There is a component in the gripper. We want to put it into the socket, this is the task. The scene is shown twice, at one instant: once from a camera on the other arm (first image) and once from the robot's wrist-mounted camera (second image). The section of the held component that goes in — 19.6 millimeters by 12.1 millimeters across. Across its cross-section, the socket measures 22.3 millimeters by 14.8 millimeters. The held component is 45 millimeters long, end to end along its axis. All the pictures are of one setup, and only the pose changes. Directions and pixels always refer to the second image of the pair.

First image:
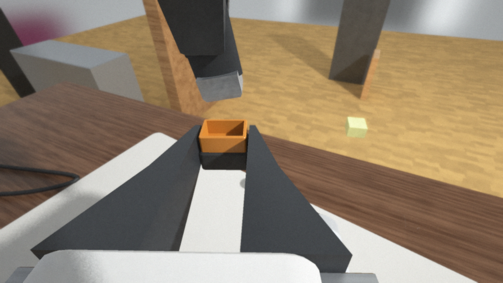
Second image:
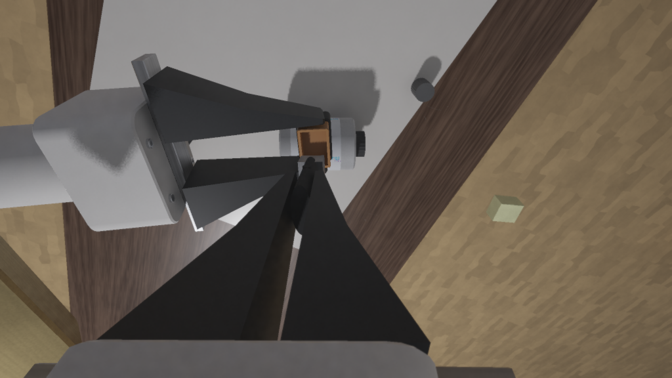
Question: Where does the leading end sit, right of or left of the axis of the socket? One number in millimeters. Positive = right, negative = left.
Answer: +0.2

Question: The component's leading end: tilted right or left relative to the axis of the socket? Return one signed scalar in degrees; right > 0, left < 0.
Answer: +6.2

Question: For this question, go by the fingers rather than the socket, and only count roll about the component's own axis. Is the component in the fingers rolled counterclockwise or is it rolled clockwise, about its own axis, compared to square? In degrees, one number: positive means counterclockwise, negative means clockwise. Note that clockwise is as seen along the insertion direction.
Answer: +0.3

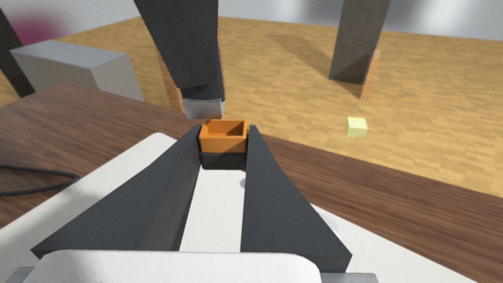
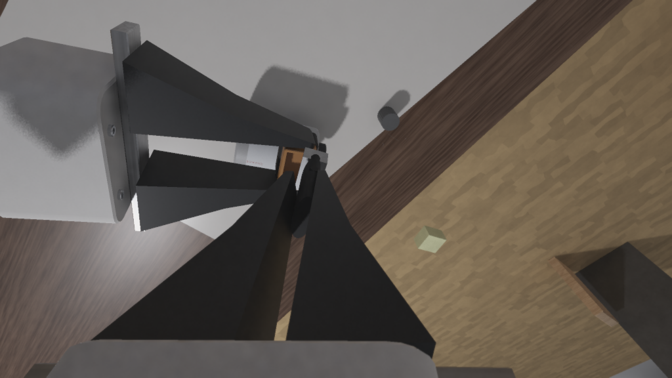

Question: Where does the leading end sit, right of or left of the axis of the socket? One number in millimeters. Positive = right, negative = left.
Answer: +8.8

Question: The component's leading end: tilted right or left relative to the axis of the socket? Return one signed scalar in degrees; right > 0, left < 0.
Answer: +8.8

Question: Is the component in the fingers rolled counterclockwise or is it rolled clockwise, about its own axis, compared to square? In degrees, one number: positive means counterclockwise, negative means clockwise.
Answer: -18.7
